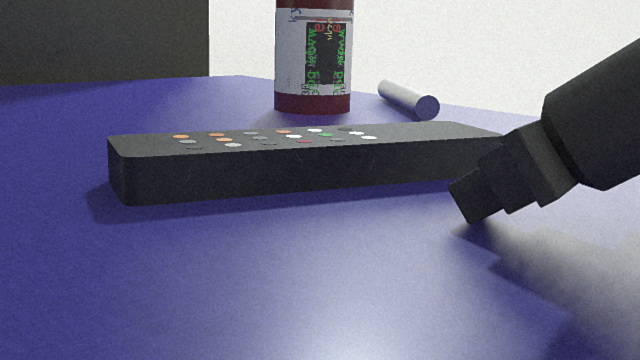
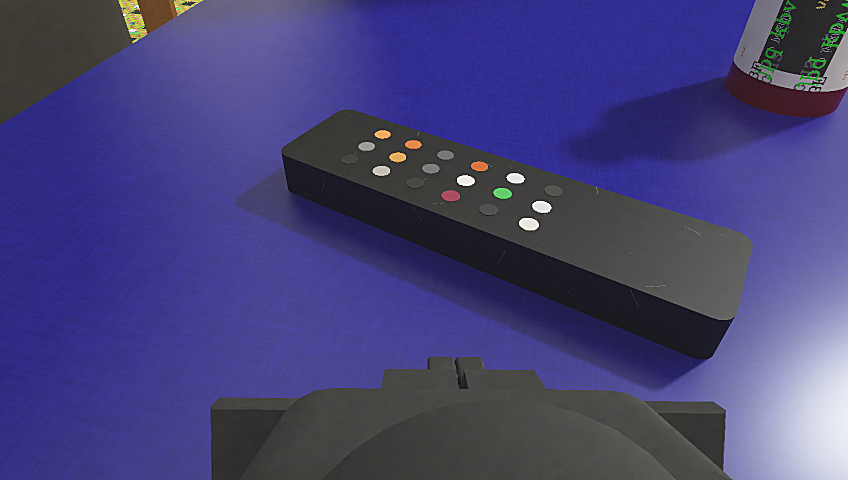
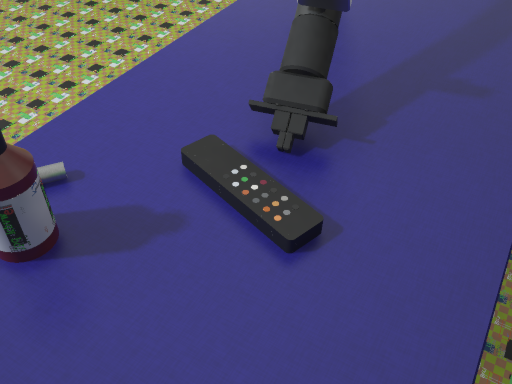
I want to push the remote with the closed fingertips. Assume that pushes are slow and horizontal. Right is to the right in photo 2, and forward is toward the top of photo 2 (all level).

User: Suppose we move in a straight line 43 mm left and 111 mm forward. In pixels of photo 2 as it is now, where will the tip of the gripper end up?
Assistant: (347, 171)

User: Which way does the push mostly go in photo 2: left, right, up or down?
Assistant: up

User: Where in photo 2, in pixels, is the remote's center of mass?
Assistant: (490, 210)

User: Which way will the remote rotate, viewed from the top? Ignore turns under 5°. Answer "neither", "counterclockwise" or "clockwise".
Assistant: clockwise

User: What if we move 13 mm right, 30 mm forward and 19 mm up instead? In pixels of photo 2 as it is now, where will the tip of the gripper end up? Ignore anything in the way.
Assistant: (493, 267)
